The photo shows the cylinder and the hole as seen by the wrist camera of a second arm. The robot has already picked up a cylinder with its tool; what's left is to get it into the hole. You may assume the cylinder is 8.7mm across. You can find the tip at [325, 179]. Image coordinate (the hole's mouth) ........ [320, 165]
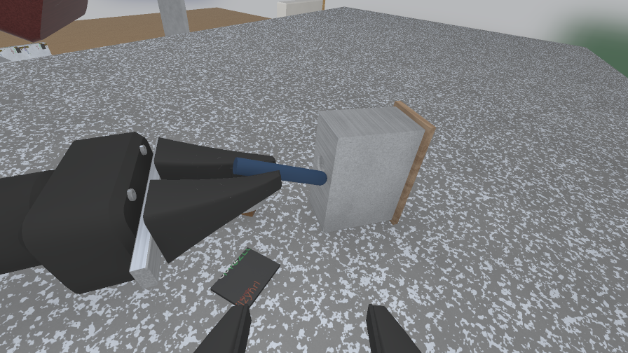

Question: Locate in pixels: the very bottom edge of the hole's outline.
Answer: [322, 173]
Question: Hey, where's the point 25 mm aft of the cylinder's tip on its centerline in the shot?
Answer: [287, 173]
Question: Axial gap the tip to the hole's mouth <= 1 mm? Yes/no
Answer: Yes
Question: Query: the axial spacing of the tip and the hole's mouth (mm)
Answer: 0.4
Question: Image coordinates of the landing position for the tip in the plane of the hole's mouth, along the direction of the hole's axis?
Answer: [326, 178]
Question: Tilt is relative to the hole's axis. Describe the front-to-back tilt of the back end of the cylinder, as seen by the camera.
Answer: Leaning toward the camera
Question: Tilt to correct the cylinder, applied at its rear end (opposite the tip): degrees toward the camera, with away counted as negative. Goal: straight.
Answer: -12°
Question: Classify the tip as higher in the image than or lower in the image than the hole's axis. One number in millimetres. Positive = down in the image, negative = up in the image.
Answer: 8.9
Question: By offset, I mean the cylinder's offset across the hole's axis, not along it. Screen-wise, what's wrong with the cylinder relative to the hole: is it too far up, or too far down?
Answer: It's too far down on the screen.
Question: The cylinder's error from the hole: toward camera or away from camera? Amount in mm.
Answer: Toward camera, 7.0 mm.
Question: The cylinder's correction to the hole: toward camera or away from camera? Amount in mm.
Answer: Away from camera, 7.0 mm.
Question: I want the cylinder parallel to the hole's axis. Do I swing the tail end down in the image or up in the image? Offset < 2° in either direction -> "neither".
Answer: Down
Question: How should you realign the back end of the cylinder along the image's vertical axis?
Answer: Tilt it down
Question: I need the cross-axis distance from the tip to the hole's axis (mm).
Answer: 11.3
